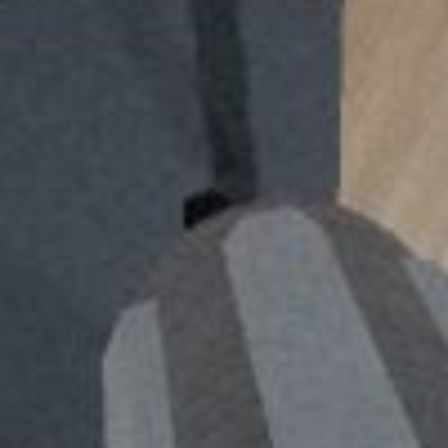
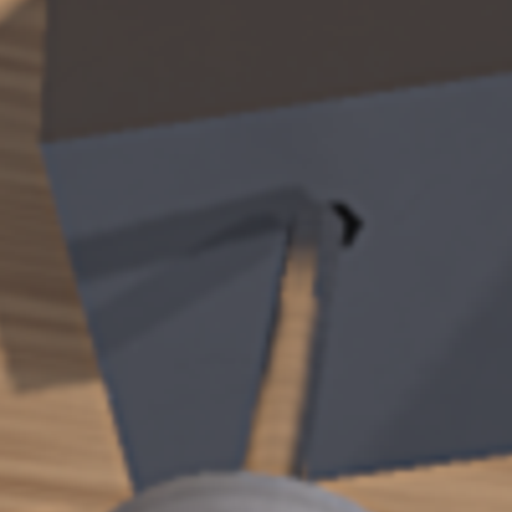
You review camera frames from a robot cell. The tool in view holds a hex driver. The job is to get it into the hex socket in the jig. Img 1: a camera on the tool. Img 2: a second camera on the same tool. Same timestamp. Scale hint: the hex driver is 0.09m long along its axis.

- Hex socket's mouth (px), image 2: (330, 227)
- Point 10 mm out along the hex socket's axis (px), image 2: (338, 334)
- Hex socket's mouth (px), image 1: (208, 215)
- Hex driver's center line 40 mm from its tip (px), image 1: (292, 385)
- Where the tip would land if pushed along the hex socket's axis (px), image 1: (243, 207)
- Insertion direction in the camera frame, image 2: [0.00, -0.68, 0.73]
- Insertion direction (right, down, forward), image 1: [0.00, -0.25, 0.97]
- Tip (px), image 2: (316, 222)
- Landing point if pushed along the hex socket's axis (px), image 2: (314, 196)

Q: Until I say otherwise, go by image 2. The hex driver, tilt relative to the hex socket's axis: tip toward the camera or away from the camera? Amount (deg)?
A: Away, 6°

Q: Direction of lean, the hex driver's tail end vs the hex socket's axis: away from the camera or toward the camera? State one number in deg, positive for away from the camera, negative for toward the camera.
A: -6
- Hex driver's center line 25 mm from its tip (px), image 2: (273, 483)
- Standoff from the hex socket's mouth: 2.6 mm
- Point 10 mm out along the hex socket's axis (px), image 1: (199, 264)

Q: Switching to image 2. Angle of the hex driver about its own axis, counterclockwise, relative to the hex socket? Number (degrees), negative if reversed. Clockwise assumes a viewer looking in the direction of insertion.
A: 1
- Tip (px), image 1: (242, 219)

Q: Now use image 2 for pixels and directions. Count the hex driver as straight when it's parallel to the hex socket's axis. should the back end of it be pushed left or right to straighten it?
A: right

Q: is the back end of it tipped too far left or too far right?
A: left

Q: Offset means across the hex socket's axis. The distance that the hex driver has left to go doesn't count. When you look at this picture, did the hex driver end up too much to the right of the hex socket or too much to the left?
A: left

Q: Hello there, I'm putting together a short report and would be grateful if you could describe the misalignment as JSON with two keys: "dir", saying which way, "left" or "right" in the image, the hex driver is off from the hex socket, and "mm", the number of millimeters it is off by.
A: {"dir": "left", "mm": 0.8}

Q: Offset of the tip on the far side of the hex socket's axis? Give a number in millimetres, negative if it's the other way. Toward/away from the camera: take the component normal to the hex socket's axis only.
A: -2.4
